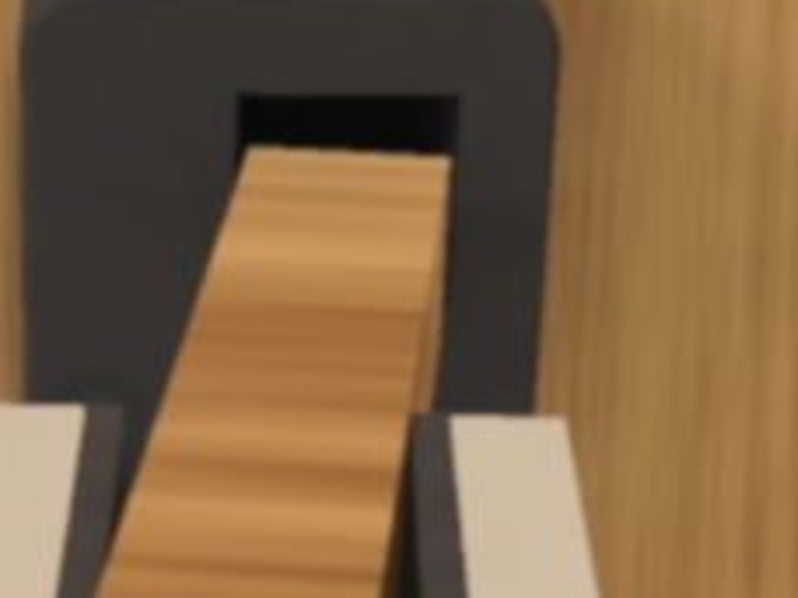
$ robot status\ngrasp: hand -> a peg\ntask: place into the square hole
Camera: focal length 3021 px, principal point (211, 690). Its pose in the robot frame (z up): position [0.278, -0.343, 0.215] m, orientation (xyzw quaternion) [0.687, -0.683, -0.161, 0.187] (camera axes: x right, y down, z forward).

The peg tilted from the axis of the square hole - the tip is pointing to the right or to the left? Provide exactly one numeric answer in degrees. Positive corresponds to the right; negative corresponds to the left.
9
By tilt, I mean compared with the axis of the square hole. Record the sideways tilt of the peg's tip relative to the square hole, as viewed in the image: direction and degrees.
Right, 9°
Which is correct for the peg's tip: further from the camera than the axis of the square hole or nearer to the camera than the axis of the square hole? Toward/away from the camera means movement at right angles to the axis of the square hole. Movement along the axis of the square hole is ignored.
Further
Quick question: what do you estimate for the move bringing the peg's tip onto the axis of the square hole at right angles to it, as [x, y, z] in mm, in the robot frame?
[1.9, -0.1, 0.0]
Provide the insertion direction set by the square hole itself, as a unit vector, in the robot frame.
[0.00, 0.00, -1.00]
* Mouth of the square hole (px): (345, 201)
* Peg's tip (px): (345, 247)
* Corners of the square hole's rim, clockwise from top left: (236, 93), (461, 94), (449, 305), (232, 305)
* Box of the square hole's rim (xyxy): [232, 93, 461, 305]
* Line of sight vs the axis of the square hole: 20°
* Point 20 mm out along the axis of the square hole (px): (370, 317)
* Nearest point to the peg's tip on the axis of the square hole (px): (348, 218)
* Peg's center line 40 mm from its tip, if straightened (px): (402, 518)
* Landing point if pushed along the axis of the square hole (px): (342, 230)
